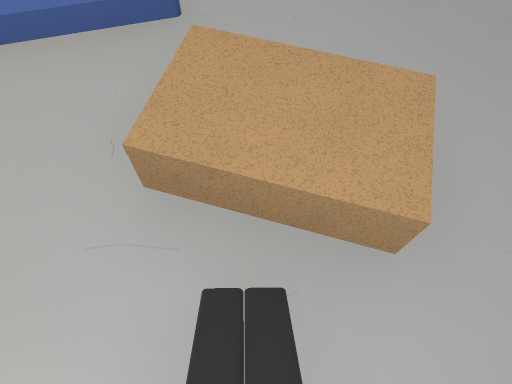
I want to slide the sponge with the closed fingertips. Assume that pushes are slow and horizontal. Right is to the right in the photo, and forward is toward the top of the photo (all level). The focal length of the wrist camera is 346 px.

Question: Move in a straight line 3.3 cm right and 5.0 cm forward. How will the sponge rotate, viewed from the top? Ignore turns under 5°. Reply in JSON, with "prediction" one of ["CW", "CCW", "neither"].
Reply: {"prediction": "CCW"}

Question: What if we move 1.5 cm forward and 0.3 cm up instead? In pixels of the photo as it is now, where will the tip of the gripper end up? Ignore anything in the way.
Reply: [244, 252]

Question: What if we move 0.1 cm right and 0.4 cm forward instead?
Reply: [248, 289]

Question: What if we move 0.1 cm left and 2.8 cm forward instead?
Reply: [243, 221]
